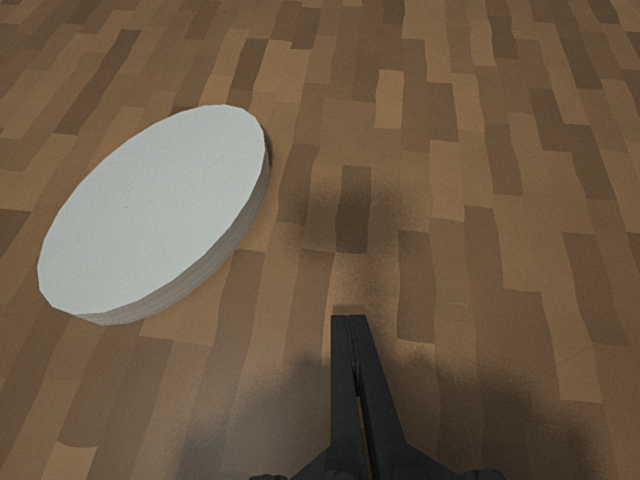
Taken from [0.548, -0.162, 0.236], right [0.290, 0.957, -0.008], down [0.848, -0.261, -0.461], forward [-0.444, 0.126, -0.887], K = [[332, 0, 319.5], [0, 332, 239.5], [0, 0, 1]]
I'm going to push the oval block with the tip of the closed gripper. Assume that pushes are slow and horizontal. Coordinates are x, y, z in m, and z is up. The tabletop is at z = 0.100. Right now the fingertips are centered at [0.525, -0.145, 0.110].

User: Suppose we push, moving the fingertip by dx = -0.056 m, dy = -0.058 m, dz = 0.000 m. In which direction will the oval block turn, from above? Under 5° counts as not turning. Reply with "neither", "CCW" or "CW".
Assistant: CW

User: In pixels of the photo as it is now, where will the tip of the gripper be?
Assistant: [177, 242]

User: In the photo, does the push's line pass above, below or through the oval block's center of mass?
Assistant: Below it
